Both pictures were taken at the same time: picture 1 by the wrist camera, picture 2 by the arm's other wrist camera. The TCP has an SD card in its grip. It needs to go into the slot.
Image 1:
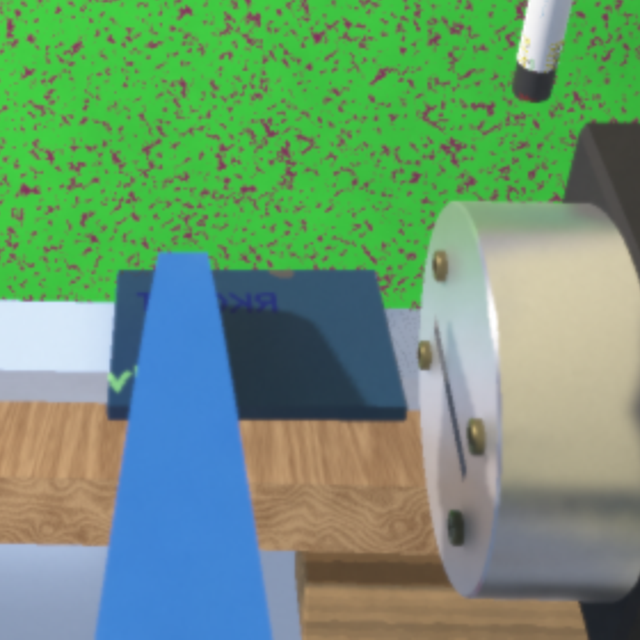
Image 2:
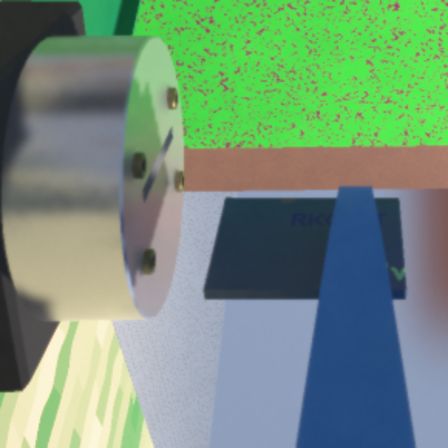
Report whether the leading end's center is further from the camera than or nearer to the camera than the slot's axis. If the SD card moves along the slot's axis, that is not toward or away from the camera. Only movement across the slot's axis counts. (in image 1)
nearer
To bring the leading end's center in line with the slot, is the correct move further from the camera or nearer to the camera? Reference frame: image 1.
further
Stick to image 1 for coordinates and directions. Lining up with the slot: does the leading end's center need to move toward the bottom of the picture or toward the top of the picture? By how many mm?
6.1 mm down
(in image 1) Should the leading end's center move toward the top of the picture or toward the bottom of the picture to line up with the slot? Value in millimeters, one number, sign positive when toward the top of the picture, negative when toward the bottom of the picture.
-6.1
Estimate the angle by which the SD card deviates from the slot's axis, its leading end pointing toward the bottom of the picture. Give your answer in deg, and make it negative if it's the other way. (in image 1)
-1.1
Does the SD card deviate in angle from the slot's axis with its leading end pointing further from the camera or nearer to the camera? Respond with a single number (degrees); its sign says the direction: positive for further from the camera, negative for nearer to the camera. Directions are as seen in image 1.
+1.1
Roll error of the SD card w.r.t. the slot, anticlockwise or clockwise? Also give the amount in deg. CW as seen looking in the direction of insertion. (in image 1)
7.5° anticlockwise
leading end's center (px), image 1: (390, 340)
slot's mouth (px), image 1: (448, 393)
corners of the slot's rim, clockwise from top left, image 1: (435, 314), (466, 469), (463, 483), (433, 327)
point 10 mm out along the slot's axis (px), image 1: (368, 391)
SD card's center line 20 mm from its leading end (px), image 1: (216, 339)
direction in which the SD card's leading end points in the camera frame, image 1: [1.00, 0.00, 0.00]
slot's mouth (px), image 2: (159, 161)
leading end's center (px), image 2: (215, 244)
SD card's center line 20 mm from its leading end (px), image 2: (332, 244)
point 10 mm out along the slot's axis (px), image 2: (218, 161)
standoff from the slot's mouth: 9.1 mm
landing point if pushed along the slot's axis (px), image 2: (161, 245)
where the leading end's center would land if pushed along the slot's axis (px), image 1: (469, 341)
